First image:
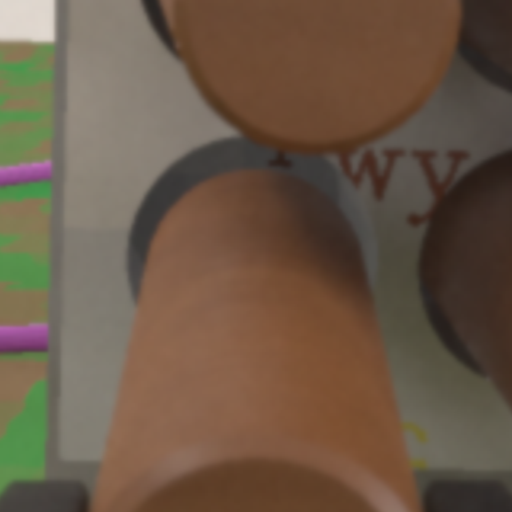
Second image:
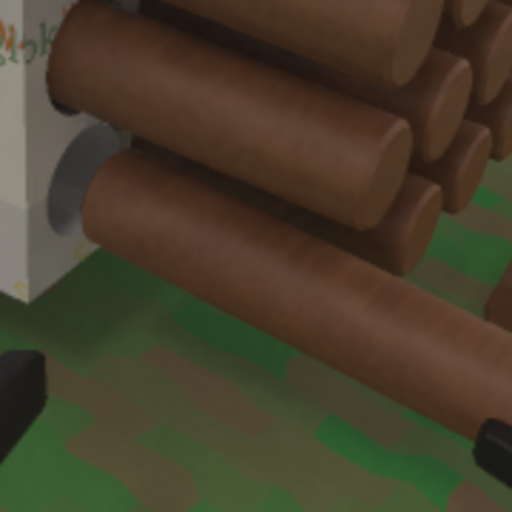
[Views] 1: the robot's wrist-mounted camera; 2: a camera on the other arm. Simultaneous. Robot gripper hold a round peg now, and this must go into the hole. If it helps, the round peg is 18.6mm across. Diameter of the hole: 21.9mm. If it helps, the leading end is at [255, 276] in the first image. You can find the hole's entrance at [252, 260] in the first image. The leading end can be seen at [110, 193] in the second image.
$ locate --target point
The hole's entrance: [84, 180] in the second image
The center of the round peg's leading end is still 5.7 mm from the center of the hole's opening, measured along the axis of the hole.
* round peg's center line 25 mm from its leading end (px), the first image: [255, 336]
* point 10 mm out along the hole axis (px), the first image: [259, 279]
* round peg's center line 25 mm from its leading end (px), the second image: [225, 252]
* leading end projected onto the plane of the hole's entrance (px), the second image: [84, 182]
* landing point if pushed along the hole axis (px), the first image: [252, 265]

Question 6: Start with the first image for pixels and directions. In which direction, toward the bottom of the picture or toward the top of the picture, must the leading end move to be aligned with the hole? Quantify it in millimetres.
0.4 mm up

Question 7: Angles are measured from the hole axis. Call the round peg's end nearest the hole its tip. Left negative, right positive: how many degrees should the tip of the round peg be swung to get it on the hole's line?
-3°

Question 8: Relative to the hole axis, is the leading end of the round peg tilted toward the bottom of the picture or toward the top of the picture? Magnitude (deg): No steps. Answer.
1° up

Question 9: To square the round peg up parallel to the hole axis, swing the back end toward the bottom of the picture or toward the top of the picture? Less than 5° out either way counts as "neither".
neither

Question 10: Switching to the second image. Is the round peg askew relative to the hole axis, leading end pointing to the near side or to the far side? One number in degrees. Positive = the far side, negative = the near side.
2

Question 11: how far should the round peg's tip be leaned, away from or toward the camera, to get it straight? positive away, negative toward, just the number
-2°
